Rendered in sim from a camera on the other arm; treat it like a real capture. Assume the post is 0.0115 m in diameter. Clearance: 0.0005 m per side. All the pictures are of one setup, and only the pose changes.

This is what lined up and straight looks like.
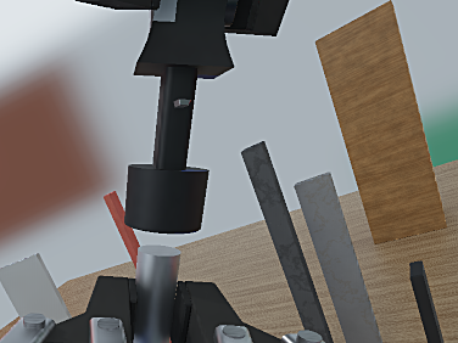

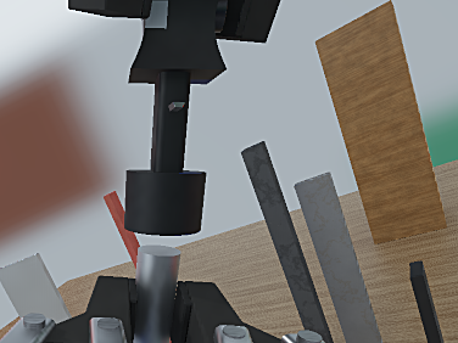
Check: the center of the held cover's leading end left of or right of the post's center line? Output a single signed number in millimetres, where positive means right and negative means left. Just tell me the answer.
0
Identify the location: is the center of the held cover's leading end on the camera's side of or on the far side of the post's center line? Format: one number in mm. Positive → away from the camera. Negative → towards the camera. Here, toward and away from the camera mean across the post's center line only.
0
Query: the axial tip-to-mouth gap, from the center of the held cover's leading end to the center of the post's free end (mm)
6 mm

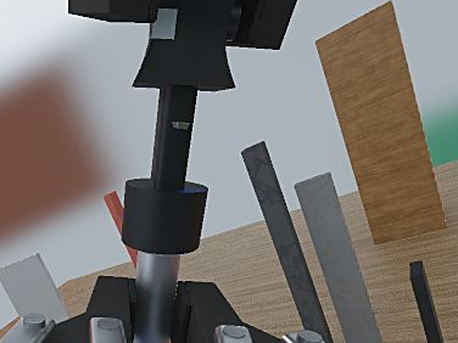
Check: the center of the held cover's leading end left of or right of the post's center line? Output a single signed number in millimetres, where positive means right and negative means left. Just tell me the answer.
0
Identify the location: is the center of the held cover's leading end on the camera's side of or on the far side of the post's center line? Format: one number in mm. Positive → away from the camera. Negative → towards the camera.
-4
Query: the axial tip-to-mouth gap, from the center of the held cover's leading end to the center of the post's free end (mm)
3 mm

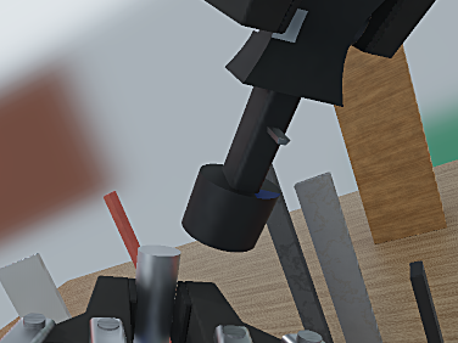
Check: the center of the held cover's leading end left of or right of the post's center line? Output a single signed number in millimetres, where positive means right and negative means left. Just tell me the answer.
15
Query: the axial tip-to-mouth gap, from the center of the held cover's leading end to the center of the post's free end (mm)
6 mm

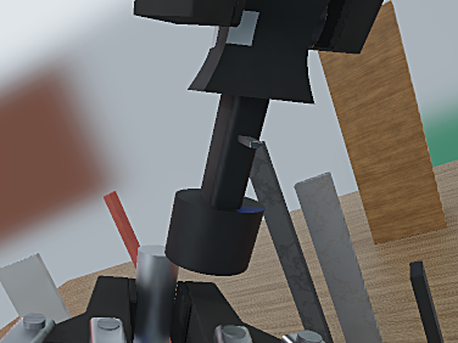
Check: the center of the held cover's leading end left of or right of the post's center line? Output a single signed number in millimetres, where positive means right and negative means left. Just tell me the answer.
12
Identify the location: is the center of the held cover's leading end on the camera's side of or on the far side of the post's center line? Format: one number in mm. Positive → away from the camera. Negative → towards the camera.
-9
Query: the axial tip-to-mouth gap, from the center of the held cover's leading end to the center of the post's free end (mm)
1 mm

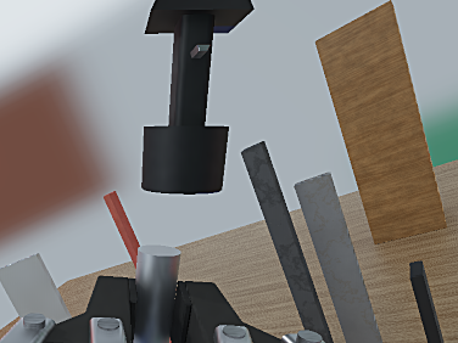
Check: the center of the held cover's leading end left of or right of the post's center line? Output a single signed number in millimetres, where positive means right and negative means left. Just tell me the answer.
4
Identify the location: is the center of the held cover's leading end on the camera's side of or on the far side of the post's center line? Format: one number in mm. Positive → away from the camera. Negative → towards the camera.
0
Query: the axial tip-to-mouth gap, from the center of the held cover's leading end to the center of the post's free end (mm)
16 mm

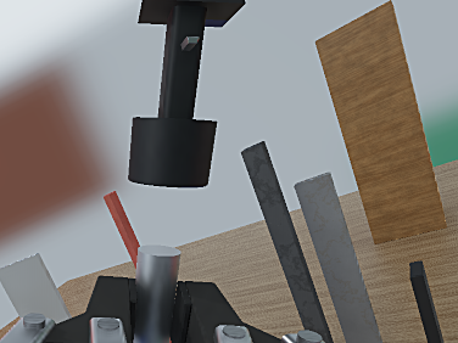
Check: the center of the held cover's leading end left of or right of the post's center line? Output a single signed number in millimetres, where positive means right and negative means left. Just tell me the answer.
0
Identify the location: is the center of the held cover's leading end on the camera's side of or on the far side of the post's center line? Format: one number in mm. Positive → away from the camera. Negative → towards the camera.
0
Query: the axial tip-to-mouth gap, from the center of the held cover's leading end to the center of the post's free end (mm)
18 mm

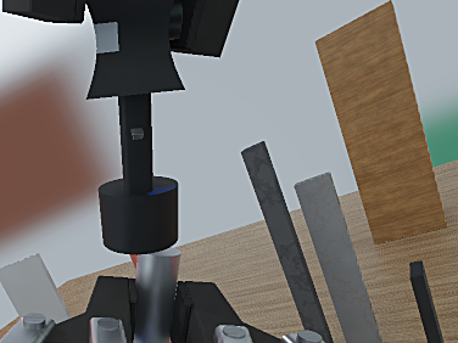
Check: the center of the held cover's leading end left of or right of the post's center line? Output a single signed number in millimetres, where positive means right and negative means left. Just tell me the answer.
-5
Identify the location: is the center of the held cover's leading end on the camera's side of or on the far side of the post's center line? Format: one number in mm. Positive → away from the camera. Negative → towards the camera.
0
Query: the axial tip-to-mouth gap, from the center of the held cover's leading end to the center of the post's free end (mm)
2 mm
